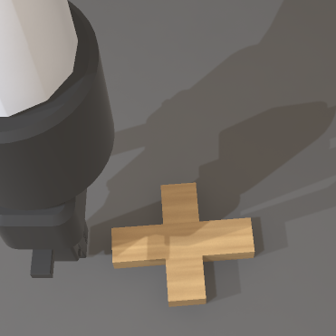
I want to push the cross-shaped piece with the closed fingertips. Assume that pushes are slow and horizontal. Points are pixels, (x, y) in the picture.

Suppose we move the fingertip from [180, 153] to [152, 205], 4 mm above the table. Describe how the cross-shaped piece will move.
It slides, and turns counterclockwise by about 20° (seen from above).
